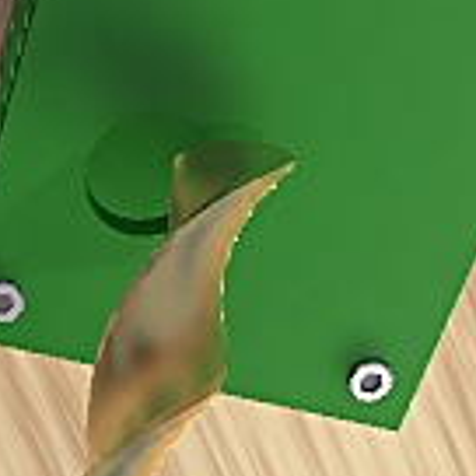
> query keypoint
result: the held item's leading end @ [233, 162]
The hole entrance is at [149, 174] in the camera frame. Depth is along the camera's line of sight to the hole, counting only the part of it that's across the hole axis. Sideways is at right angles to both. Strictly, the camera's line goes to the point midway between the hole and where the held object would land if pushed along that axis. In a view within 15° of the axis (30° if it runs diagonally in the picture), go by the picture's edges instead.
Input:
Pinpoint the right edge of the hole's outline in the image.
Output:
[213, 154]
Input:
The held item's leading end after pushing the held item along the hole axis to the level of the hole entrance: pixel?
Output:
[230, 151]
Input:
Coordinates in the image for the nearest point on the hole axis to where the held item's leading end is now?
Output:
[150, 185]
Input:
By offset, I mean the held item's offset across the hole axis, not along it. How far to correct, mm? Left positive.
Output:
8.4 mm
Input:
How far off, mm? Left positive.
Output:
-8.4 mm
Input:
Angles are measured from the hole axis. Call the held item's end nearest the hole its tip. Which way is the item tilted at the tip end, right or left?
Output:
Right
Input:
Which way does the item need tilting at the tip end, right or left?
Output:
Left
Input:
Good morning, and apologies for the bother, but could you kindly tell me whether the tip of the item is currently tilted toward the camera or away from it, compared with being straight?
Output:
Toward
